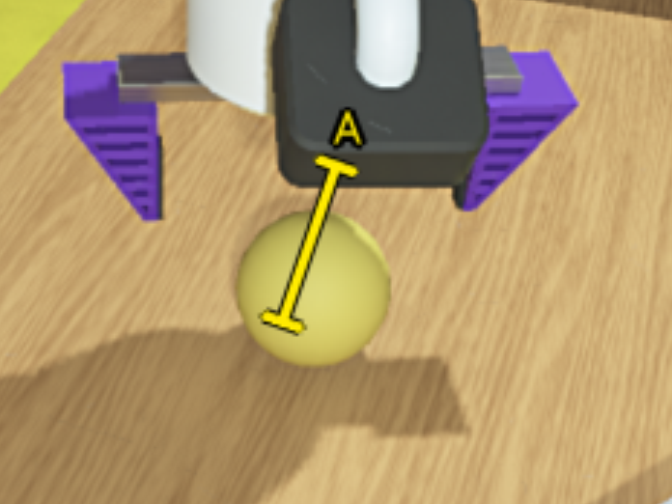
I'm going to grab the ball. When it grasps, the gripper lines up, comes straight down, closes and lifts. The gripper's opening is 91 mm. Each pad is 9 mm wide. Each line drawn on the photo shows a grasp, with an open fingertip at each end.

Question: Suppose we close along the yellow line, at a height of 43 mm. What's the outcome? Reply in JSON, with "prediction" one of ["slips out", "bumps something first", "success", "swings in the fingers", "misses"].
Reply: {"prediction": "slips out"}
